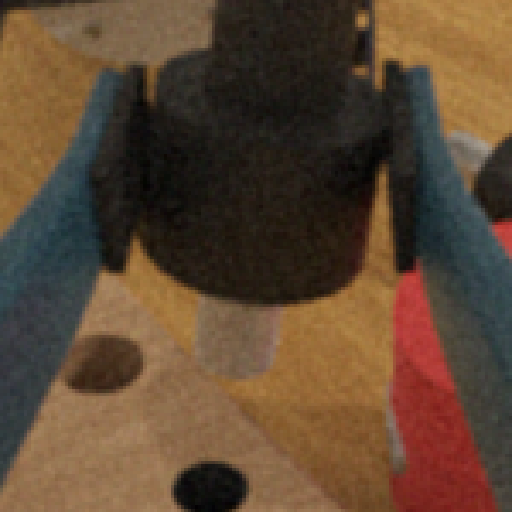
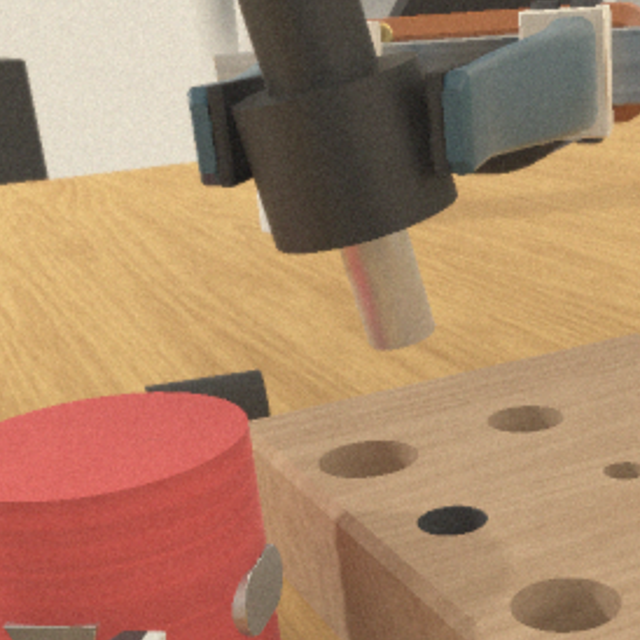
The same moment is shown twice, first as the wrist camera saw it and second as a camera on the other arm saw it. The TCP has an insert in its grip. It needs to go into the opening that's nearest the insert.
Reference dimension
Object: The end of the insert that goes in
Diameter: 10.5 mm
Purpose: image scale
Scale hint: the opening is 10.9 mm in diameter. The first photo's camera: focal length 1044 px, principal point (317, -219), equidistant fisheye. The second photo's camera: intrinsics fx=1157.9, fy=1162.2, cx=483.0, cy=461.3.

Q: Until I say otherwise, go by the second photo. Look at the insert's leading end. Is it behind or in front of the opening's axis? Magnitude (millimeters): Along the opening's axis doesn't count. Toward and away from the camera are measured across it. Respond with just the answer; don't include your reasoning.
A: 2 mm behind
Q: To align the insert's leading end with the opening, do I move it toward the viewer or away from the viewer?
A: Toward
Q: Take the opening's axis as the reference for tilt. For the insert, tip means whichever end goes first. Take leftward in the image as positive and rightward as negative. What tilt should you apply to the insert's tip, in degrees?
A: 11°
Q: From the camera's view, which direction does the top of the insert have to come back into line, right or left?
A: Right
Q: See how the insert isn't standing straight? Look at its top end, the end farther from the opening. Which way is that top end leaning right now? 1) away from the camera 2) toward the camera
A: 2
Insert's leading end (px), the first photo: (232, 355)
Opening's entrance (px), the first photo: (210, 488)
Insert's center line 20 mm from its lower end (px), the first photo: (252, 229)
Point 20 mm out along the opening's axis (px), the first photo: (197, 401)
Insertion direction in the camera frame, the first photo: [0.03, 0.97, 0.23]
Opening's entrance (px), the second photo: (452, 520)
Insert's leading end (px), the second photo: (403, 336)
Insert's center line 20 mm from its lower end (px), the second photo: (364, 209)
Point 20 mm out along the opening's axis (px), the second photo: (442, 401)
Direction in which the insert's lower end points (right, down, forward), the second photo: [0.25, 0.87, 0.42]
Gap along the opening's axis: 30 mm
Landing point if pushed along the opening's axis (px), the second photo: (420, 517)
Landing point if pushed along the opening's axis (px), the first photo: (247, 495)
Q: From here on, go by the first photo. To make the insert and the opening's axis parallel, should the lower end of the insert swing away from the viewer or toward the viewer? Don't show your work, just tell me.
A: Away
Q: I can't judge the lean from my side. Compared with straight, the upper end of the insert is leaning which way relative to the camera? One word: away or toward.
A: away
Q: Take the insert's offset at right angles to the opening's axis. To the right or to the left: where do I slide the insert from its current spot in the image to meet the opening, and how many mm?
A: To the left, 5 mm
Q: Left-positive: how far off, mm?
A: -5 mm
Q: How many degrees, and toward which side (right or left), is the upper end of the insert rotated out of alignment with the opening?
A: 11° to the right
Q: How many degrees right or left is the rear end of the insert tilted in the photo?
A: 11° right.
